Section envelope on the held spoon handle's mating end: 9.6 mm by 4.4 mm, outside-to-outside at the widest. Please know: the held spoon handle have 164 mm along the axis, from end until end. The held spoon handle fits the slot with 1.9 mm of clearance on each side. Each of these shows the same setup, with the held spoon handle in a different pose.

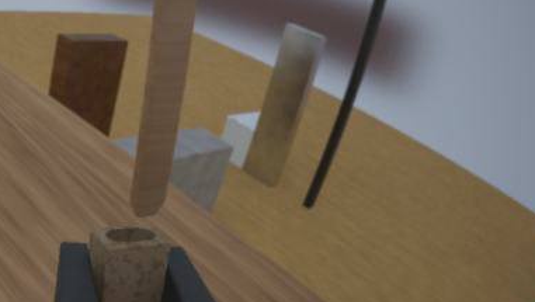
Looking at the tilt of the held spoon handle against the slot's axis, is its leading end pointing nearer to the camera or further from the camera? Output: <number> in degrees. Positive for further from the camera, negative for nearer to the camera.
+15
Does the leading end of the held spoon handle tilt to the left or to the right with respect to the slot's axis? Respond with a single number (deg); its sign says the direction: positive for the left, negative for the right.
+2

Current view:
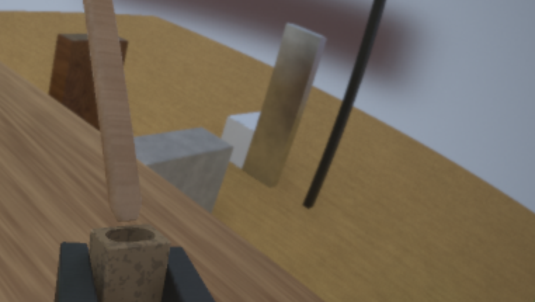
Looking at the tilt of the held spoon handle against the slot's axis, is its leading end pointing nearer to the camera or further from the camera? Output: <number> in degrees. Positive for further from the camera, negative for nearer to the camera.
-25
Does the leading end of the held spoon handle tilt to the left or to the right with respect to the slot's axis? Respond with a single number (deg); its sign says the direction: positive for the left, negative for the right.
-13

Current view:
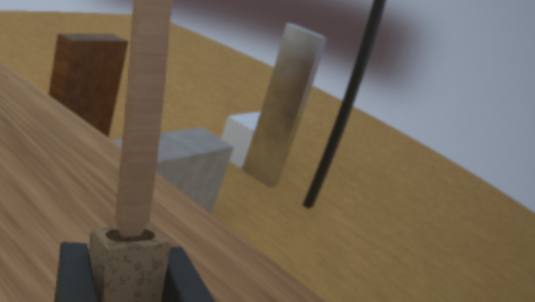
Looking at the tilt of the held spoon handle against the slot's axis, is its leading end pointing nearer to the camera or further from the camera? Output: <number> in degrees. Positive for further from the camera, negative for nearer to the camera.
0
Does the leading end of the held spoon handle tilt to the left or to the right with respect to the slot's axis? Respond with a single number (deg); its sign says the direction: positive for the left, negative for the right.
0

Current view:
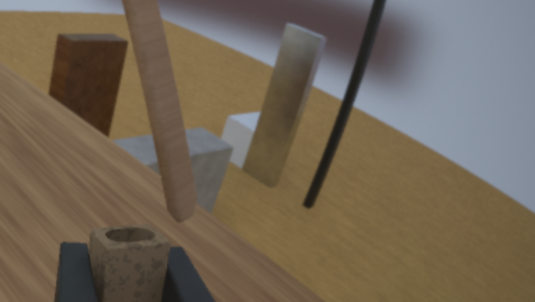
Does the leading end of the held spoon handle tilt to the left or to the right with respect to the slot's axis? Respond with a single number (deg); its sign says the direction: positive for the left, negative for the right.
-17

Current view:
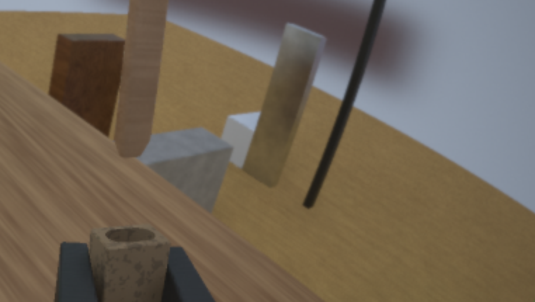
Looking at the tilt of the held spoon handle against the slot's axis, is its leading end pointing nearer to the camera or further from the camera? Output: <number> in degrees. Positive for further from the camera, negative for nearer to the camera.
+5
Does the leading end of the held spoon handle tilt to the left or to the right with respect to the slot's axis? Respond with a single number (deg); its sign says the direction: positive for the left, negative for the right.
+2

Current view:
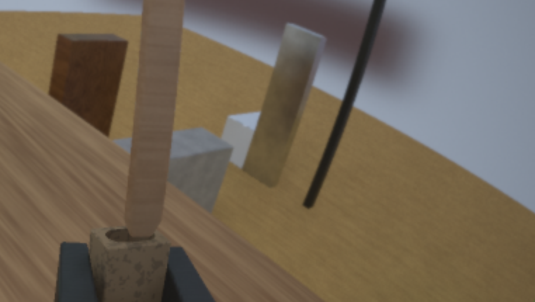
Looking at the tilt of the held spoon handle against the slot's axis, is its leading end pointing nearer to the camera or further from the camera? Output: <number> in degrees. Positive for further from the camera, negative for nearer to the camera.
0
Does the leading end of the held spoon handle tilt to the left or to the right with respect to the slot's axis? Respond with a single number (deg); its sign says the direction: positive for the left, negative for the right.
0

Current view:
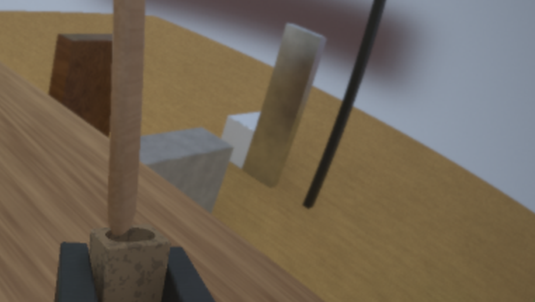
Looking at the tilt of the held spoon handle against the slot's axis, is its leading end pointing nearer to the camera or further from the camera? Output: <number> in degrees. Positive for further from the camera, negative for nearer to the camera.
+2
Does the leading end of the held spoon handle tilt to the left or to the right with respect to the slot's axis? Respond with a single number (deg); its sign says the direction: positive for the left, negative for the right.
-3

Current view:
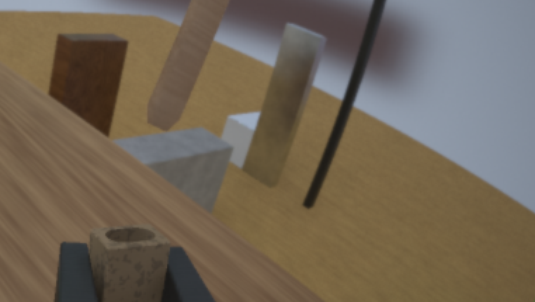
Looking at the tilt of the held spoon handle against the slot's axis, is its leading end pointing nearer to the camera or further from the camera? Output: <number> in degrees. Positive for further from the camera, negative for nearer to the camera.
-11
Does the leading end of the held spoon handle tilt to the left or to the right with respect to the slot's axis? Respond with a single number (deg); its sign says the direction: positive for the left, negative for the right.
+18
